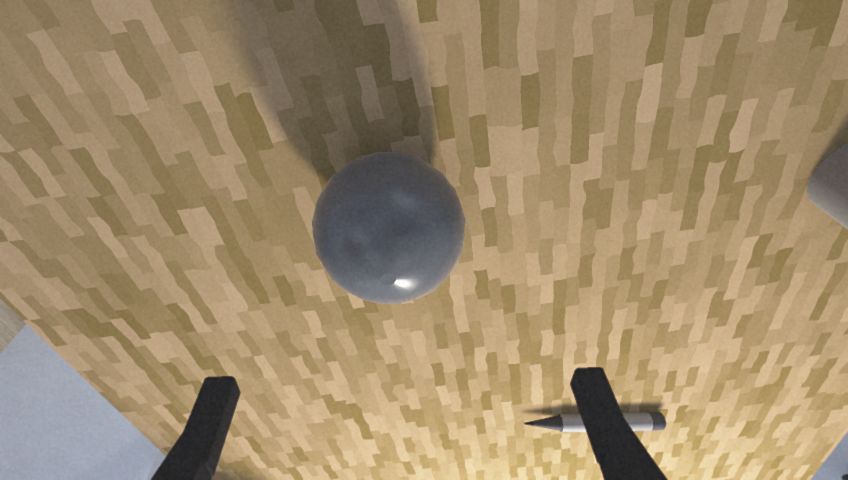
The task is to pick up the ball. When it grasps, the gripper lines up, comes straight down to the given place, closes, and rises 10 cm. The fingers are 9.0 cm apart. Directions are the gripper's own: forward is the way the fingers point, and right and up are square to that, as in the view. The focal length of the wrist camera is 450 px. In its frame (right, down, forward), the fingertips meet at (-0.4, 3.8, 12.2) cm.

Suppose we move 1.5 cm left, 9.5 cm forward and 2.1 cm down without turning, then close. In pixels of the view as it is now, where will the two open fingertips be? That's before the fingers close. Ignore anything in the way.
(274, 235) and (469, 232)

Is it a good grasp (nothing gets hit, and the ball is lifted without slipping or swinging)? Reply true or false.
true

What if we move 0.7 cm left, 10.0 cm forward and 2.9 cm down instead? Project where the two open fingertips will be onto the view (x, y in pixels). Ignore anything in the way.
(298, 242) and (484, 239)

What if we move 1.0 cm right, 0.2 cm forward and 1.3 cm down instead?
(285, 405) and (591, 396)
